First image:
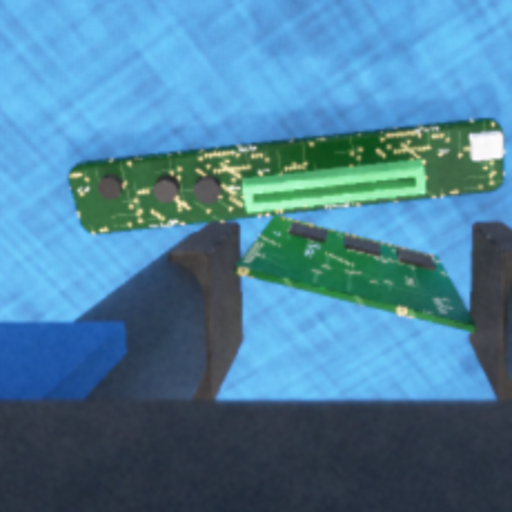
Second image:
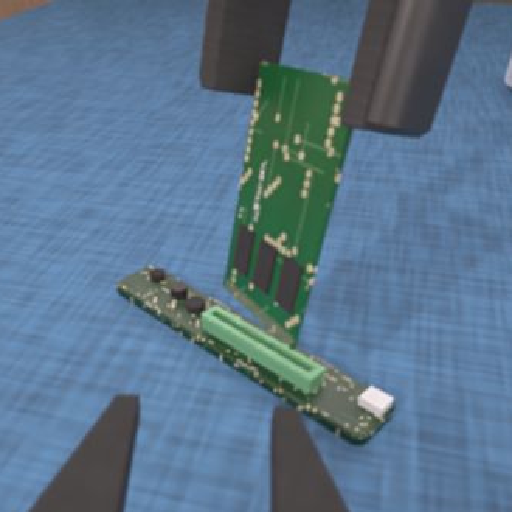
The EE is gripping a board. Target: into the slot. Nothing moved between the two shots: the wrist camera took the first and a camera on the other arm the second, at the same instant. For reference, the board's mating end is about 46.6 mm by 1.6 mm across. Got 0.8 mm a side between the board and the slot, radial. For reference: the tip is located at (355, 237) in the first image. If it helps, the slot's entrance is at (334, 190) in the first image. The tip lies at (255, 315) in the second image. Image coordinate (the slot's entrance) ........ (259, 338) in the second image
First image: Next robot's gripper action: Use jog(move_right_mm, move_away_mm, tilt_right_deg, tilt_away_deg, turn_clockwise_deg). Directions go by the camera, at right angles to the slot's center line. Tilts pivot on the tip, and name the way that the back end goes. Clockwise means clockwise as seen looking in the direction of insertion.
jog(-4.9, -7.5, 1, 16, -20)
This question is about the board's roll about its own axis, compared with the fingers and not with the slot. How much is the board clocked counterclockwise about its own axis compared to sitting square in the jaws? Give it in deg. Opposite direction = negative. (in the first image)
-14
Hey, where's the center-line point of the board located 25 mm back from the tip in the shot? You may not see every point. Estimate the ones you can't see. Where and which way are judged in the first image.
(355, 254)
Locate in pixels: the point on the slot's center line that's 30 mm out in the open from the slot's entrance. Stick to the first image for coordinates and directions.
(337, 234)
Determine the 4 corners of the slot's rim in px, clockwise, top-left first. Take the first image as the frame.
(252, 194), (416, 176), (416, 186), (253, 204)
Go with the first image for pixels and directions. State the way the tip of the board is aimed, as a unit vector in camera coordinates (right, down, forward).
[0.00, -0.18, 0.98]
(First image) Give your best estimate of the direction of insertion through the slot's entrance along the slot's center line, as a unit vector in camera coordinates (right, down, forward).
[-0.05, -0.44, 0.90]
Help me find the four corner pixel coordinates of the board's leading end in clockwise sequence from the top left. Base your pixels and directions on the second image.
(223, 287), (227, 287), (294, 349), (290, 349)
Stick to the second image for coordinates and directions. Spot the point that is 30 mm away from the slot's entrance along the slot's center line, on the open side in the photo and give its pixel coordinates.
(261, 267)
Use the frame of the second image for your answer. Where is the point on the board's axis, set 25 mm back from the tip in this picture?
(271, 240)
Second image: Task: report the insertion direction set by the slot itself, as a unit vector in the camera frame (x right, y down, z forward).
[0.02, 0.71, 0.70]
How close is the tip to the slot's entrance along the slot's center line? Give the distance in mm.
17 mm
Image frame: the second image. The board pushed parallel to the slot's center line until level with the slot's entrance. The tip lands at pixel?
(255, 355)
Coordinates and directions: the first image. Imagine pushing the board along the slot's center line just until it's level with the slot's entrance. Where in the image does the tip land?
(353, 212)
